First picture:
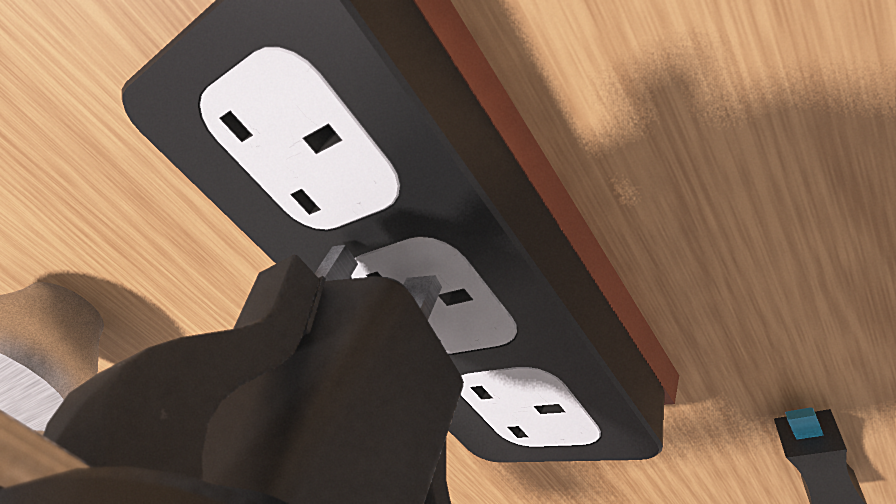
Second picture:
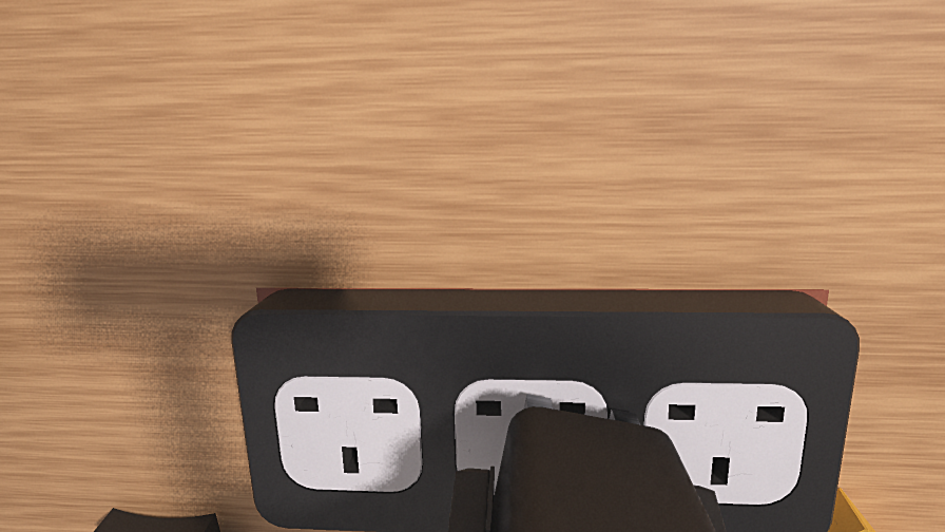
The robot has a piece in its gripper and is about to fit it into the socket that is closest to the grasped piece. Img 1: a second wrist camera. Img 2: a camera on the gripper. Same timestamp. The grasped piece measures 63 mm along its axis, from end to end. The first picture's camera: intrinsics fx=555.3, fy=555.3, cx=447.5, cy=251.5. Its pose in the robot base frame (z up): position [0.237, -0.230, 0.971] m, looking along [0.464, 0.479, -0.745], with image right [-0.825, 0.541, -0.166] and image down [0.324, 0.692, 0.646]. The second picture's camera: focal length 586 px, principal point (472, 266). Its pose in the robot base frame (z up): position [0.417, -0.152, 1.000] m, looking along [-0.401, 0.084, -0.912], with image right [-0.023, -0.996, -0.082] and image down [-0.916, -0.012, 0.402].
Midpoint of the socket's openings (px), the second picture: (530, 441)
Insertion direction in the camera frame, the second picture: [0.09, -0.26, 0.96]
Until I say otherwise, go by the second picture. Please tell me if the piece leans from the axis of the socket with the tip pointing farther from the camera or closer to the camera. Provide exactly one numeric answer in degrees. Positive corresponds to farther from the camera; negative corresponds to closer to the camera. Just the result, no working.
0
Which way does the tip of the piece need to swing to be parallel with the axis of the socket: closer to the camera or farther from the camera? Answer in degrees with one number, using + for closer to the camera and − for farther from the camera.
0
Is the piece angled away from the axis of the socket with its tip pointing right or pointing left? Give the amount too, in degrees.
Left, 2 degrees
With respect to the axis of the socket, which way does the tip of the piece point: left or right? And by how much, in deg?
Left, 2 degrees
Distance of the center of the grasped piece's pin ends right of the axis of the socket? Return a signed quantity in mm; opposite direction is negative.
+10.9
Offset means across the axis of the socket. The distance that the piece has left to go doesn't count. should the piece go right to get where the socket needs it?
no
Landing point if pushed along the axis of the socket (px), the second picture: (570, 436)
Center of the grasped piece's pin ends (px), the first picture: (398, 283)
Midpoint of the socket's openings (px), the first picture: (432, 302)
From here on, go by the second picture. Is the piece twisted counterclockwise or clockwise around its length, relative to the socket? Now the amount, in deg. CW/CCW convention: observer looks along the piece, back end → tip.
Clockwise, 11 degrees
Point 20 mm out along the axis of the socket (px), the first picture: (405, 367)
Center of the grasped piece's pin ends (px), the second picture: (571, 441)
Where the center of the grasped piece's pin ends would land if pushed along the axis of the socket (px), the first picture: (402, 275)
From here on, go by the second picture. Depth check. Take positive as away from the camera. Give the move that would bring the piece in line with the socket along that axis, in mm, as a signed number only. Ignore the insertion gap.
+0.8
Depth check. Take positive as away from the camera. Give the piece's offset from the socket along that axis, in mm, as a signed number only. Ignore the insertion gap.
-0.8
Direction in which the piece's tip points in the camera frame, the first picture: [0.30, -0.67, 0.68]
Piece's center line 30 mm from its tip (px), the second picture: (586, 519)
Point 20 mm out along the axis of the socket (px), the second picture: (530, 487)
